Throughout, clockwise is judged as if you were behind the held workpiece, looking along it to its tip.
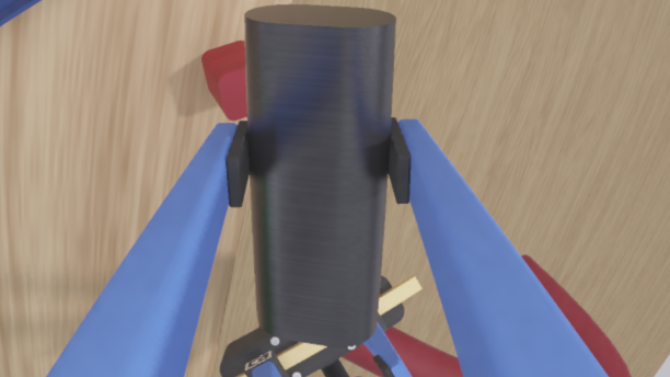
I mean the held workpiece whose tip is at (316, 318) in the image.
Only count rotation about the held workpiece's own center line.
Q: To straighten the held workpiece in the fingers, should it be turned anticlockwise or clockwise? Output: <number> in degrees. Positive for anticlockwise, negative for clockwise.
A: 13

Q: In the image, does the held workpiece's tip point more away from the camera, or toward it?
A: away
